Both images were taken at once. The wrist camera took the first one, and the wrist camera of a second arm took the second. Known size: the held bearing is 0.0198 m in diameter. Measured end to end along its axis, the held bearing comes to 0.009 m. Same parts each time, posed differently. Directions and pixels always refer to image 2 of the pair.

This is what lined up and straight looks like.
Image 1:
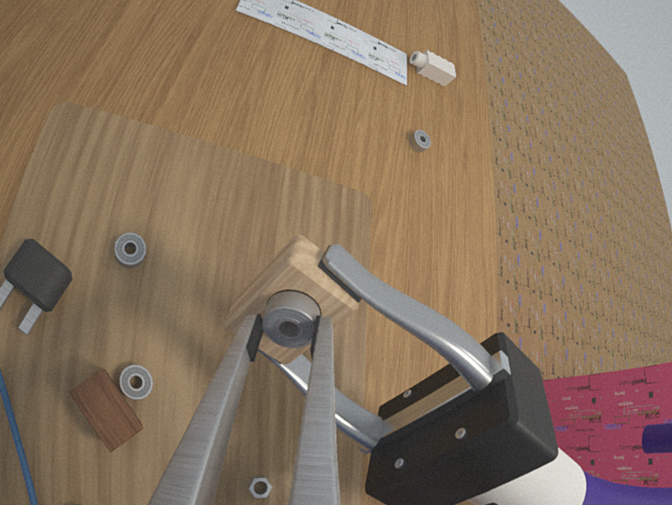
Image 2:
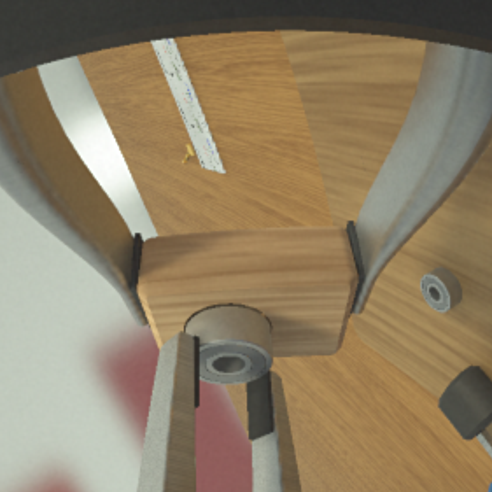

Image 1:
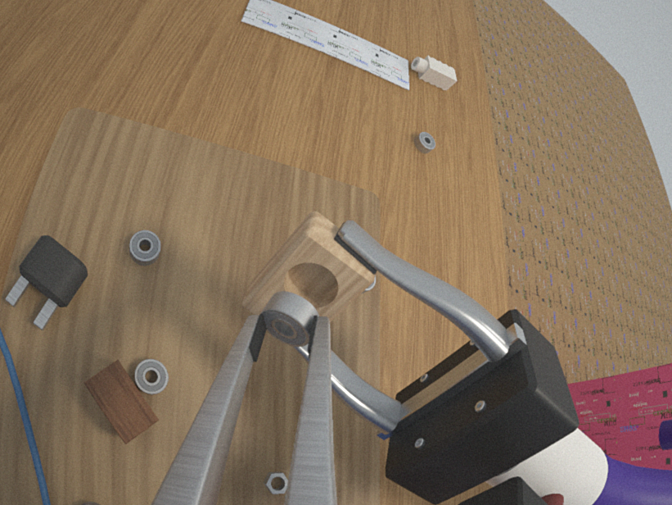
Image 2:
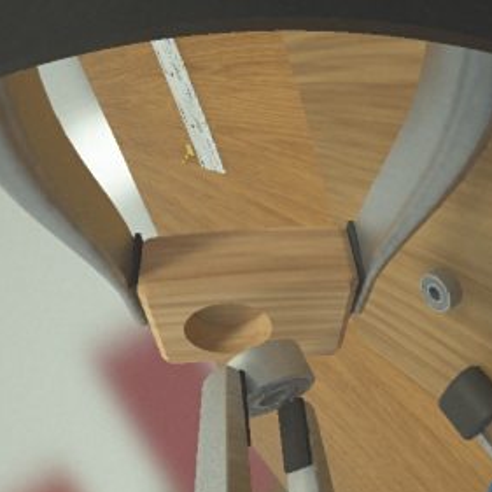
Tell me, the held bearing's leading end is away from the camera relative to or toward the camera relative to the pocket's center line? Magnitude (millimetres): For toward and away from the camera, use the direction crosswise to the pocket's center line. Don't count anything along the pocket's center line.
away, 0.5 mm
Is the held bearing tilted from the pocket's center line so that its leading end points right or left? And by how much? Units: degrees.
left, 20°
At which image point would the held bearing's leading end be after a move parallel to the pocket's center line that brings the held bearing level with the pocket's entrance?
(256, 330)

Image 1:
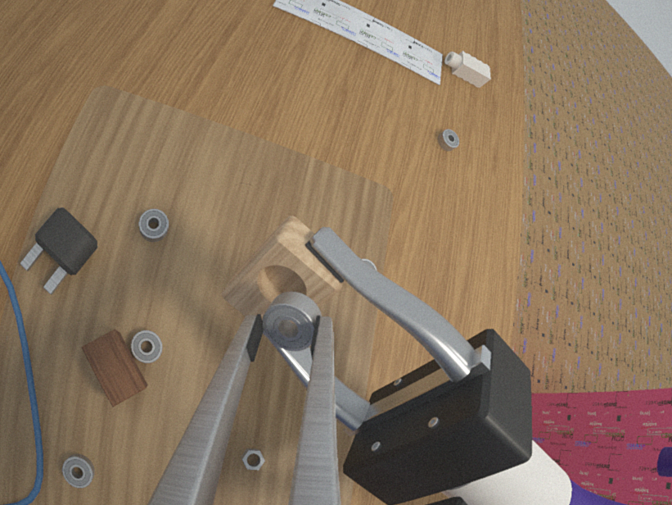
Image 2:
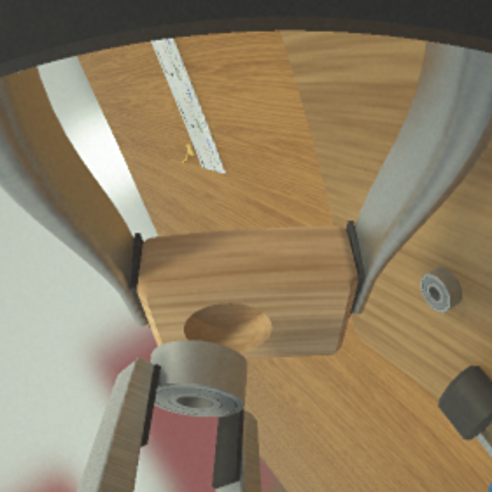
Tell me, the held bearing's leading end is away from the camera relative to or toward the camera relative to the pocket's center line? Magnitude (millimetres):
toward, 7.8 mm
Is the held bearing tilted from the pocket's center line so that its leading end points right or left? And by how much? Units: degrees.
right, 6°
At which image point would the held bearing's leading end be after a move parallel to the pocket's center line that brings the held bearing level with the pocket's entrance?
(200, 310)

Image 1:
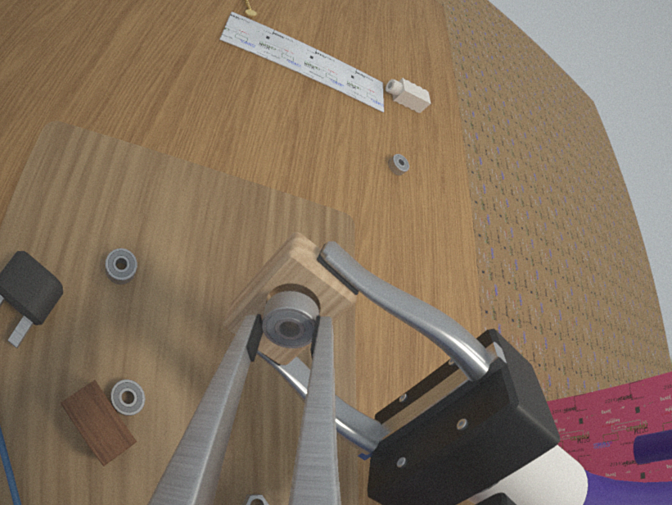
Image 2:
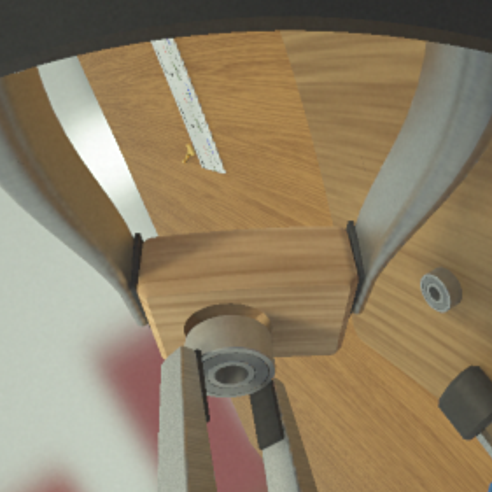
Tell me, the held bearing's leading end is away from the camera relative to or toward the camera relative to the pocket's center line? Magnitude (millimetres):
0.0 mm
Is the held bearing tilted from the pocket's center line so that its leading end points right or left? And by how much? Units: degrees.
left, 3°
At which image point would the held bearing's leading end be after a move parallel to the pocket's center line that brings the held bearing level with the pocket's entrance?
(227, 330)

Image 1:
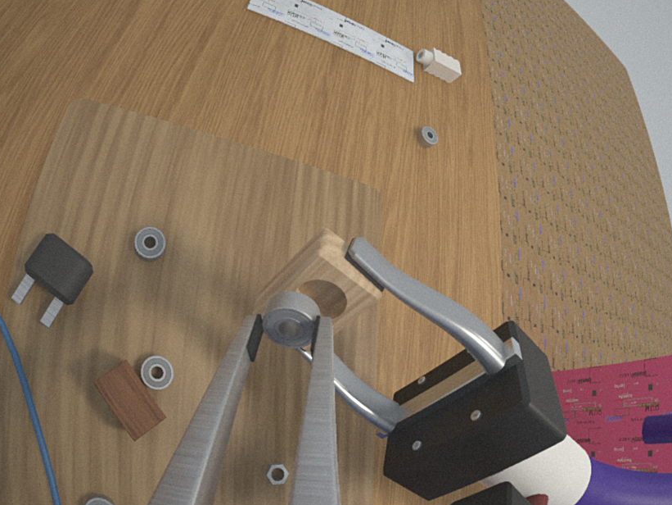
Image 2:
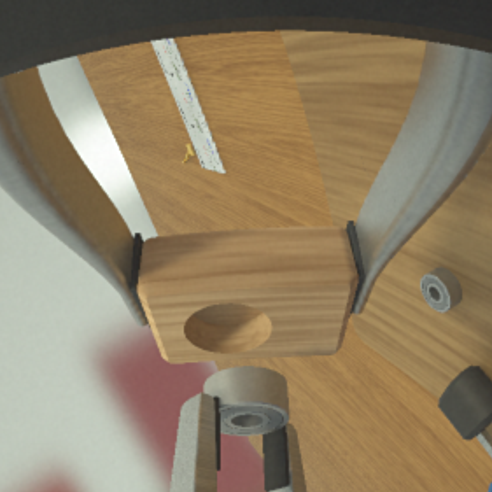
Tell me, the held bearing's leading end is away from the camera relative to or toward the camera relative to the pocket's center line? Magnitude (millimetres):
away, 8.2 mm
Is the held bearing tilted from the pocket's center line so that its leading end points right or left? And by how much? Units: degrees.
right, 1°
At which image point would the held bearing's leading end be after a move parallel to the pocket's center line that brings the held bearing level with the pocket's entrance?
(244, 348)

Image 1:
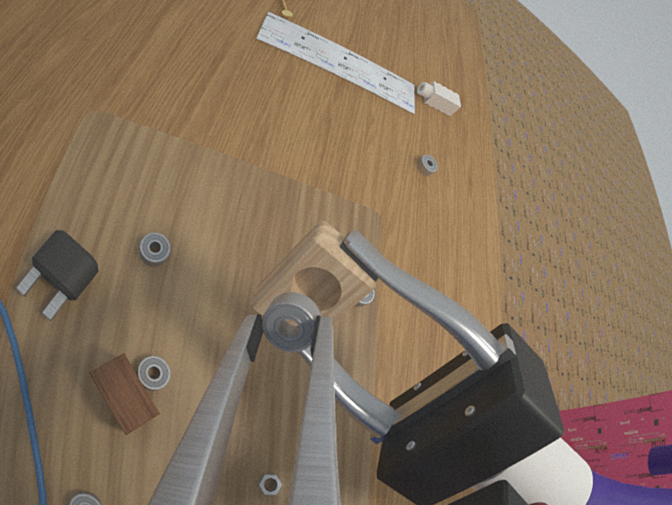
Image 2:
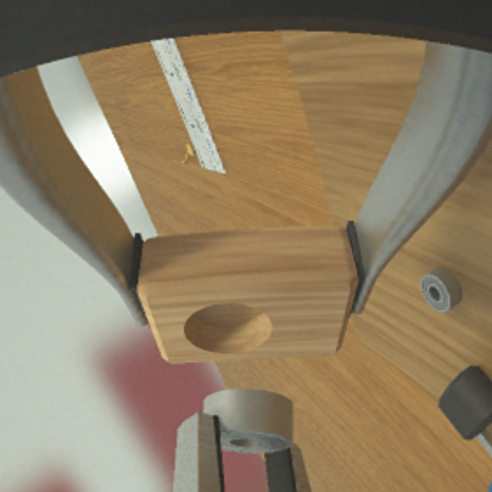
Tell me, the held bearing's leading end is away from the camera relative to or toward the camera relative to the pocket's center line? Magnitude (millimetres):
away, 3.3 mm
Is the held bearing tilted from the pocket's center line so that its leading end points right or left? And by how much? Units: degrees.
right, 5°
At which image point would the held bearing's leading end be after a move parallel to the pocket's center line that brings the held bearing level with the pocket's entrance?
(245, 337)
